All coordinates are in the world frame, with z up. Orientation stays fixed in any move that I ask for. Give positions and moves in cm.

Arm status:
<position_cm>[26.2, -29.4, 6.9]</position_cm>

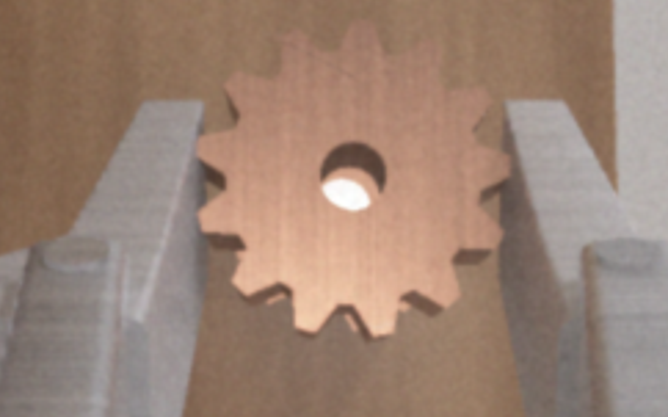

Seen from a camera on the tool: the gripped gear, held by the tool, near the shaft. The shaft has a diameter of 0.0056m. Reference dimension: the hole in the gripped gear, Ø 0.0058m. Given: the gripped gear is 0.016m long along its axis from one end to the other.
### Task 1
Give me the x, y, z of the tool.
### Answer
[26.2, -29.4, 6.9]
